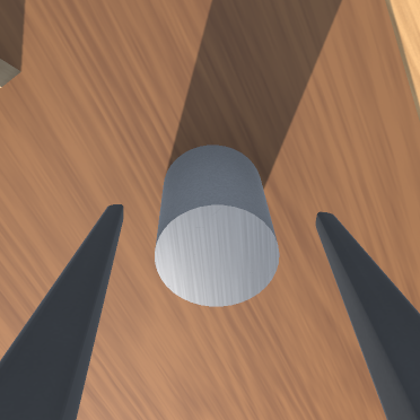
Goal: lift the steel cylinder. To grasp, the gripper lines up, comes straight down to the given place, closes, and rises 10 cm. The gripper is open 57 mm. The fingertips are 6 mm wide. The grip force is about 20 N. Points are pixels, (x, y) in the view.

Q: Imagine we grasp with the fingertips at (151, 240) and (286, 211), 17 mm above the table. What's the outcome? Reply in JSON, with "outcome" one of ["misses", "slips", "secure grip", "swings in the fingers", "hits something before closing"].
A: {"outcome": "secure grip"}
